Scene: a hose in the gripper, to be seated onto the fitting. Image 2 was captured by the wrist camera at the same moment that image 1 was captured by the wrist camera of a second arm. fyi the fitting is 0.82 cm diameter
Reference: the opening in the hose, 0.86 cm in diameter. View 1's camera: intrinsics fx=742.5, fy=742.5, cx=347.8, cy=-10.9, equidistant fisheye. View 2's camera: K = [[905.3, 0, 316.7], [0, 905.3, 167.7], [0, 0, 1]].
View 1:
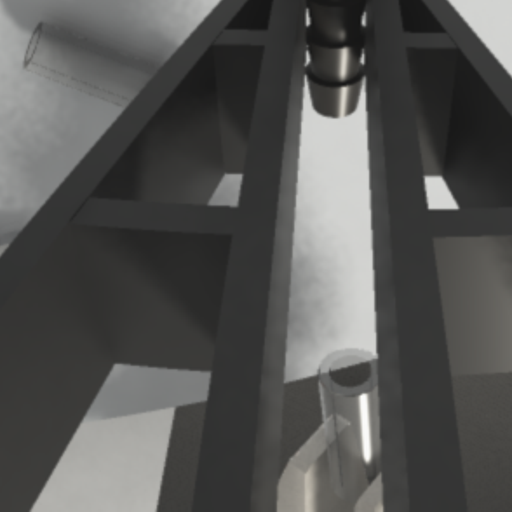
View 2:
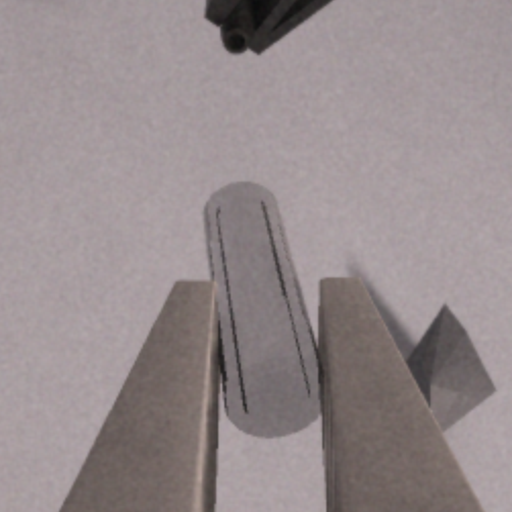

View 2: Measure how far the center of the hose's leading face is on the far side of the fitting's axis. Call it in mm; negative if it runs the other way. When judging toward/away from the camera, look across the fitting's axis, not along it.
2.6

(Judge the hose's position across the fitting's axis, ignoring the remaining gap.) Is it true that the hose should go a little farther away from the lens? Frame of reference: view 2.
No
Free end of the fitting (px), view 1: [334, 104]
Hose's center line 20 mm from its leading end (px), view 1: [354, 425]
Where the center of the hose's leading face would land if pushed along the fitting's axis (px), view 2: [246, 52]

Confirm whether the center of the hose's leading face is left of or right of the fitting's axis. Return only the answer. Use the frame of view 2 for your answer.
Right
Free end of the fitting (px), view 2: [236, 41]
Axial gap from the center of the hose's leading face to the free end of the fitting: 68.6 mm
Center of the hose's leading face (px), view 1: [350, 371]

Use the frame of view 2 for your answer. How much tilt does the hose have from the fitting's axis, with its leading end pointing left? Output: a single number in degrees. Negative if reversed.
6.4

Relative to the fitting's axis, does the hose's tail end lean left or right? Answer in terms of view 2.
Right
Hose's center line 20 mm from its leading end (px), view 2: [254, 282]
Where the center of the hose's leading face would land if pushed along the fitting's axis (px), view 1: [360, 100]

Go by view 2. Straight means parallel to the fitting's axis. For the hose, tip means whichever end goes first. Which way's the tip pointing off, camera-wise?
Away from the camera.

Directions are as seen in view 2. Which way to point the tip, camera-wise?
Toward the camera.
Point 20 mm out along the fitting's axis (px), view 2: [234, 78]
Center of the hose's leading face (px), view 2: [241, 214]
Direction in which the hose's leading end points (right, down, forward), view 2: [-0.17, -0.46, 0.87]
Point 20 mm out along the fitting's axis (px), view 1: [333, 206]

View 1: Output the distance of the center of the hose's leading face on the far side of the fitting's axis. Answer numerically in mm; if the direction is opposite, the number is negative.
0.8
